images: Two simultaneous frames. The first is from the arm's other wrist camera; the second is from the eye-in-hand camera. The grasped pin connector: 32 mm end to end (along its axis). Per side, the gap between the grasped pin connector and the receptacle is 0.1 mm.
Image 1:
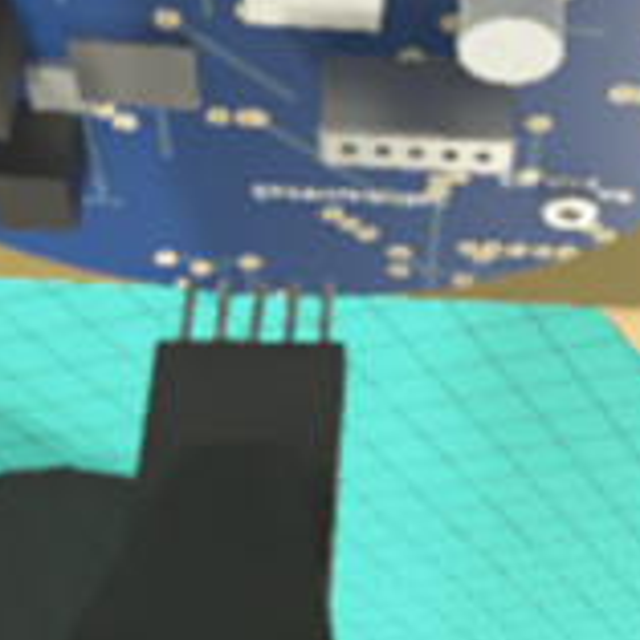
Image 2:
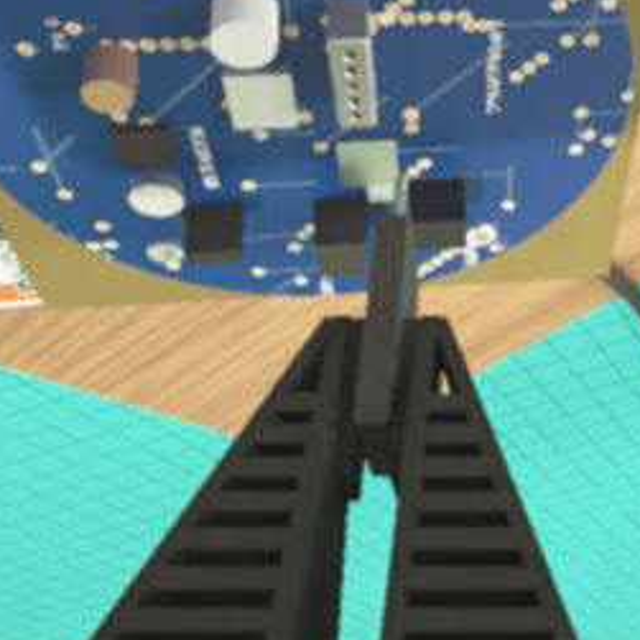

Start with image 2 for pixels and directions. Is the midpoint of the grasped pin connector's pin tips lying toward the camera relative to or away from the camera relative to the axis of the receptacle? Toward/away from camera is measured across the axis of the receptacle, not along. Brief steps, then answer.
Image 2: tip at (404, 205), receptacle at (353, 87)
Image 1: tip at (260, 283), receptacle at (416, 153)
Let g be the gap along the axis, d the offset away from image 2's camera, and s the offset to the right in image 2
s ≈ 5.5 mm
In image 2 it looks 14.1 mm out along the axis: 0.73 g + 0.69 d - 0.02 s = 14.1
In image 1 it looks -11.3 mm across the axis (right is positive): -1.0 d - 0.05 s = -11.3
Solving: g = 9.0 mm, d = 11.0 mm
Answer: away
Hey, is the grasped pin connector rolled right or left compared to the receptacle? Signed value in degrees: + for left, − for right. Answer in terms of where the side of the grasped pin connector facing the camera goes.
4
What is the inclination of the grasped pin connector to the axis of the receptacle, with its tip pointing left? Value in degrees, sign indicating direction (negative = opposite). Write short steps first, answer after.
Tip at (404, 205)
30 mm back along its center line: (380, 435)
If it were straight, that would be at (415, 434)
The difference has a component of 34.7 px left
At about 9.69 px/mm, that's 34.7 / 9.69 = 3.6 mm
Its rear end leans asin(3.6 / 30) = 7° that way, so its tip points right
Answer: -7
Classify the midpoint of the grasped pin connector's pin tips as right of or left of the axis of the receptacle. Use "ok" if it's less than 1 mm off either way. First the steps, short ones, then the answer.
Tip at (404, 205), receptacle at (353, 87)
Gap along the axis ≈ 9.1 mm
Pushed straight in, it lands at (401, 147)
Its miss has a component of 46.1 px right
Scale that way ≈ 8.35 px/mm
Offset = 46.1 / 8.35 = 5.5 mm
Answer: right
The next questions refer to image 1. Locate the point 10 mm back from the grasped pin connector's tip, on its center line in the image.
(248, 394)
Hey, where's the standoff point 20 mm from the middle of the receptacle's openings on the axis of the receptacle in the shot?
(406, 388)
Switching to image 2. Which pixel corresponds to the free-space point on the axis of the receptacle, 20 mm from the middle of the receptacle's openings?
(355, 225)
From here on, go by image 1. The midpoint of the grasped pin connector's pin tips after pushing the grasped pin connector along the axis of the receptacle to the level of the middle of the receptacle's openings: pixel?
(269, 183)
